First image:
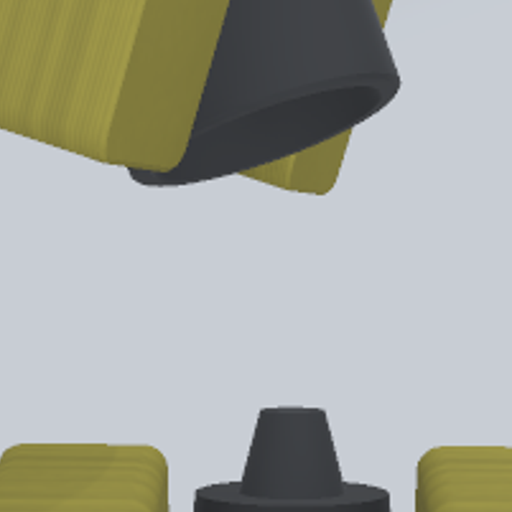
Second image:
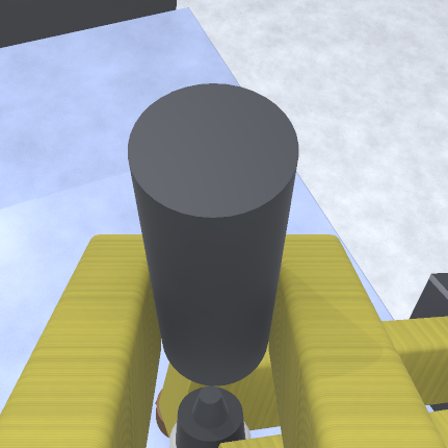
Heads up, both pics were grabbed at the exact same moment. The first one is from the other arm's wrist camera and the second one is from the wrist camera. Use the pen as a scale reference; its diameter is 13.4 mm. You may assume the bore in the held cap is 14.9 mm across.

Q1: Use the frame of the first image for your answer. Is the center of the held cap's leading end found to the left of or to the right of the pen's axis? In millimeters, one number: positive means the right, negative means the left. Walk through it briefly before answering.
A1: Leading end at (267, 135), pen at (292, 409)
Gap along the axis ≈ 16.9 mm
Pushed straight on, it lands at (266, 410)
Its miss has a component of 26.4 px to the left
Scale that way ≈ 16.16 px/mm
Offset = 26.4 / 16.16 = 1.6 mm
Answer: -1.6

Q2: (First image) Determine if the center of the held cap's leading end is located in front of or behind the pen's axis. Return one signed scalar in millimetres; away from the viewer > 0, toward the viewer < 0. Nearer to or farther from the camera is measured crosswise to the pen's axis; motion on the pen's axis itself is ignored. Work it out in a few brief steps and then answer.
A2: The first image: leading end at (267, 135), pen at (292, 409)
The second image: leading end at (215, 334), pen at (210, 394)
Let g be the gap along the axis, d the offset away from the first image's camera, and s the offset to the right in the first image
s ≈ -1.6 mm
In the first image it looks 16.8 mm out along the axis: 1.0 g + 0.09 d = 16.8
In the second image it looks 0.9 mm across the axis (right is positive): -0.94 d - 0.33 s = 0.9
Solving: g = 16.8 mm, d = -0.4 mm
Answer: -0.4

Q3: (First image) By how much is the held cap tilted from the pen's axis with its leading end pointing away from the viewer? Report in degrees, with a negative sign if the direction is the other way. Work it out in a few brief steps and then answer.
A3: If it were straight, the held cap would be seen about 95° from end-on
It's seen about 102° from end-on
Its tail end leans 102 - 95 = 7° away from the viewer, so its leading end points toward the viewer
Answer: -7

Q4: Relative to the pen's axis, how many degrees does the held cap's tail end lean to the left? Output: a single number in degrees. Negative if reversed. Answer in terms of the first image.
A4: 19
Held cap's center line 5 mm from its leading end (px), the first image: (240, 59)
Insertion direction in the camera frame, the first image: [-0.01, 1.00, 0.07]
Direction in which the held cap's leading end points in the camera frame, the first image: [0.33, 0.94, -0.06]
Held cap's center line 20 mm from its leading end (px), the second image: (214, 276)
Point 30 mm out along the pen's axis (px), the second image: (209, 267)
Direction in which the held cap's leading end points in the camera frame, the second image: [0.00, 0.56, 0.83]
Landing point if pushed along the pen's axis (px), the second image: (215, 401)

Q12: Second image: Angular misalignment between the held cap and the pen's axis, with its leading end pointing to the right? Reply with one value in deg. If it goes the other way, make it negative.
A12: 0
